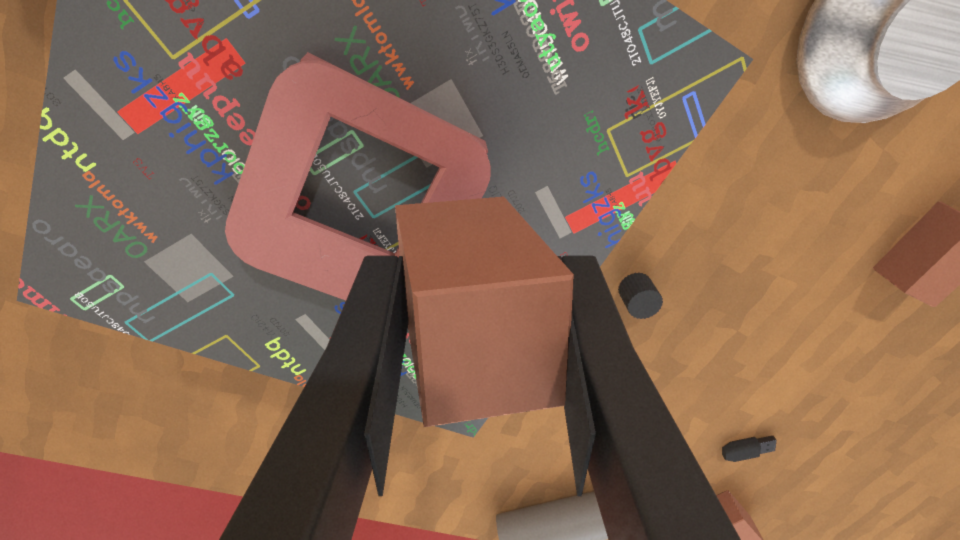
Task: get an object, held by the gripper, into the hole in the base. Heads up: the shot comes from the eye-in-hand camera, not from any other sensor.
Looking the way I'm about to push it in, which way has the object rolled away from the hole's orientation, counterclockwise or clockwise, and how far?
Counterclockwise, 29°.
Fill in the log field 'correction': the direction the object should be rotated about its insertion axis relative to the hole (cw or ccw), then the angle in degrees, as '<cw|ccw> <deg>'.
cw 29
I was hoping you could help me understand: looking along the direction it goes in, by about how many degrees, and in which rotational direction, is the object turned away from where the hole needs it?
29° counterclockwise
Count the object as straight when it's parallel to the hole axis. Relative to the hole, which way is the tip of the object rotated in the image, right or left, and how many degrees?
Left, 5 degrees
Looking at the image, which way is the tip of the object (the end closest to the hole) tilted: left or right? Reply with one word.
left
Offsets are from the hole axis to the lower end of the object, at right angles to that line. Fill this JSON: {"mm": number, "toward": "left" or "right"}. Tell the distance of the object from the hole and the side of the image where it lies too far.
{"mm": 21.6, "toward": "right"}
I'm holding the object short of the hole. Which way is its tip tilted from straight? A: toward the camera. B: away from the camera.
B
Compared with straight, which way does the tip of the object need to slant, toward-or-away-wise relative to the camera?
Toward the camera
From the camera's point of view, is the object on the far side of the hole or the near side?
The far side
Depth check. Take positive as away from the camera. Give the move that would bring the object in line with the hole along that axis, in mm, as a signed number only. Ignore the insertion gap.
-7.3
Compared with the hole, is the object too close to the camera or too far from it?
Too far
